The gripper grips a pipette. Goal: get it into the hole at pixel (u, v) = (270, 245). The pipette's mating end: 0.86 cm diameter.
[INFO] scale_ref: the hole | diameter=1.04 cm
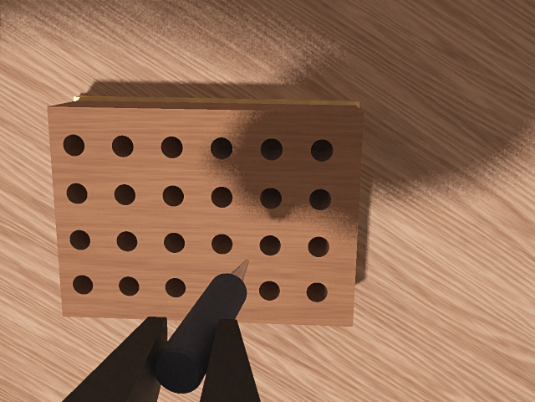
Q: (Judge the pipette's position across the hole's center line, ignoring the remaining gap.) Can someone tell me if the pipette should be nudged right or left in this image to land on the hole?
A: It should be nudged right.
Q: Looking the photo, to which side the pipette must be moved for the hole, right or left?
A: Right
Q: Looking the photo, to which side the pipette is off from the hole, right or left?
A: Left
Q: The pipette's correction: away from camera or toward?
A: Away from the camera.
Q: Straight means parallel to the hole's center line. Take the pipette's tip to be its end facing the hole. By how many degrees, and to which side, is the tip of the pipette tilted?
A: 7° to the right
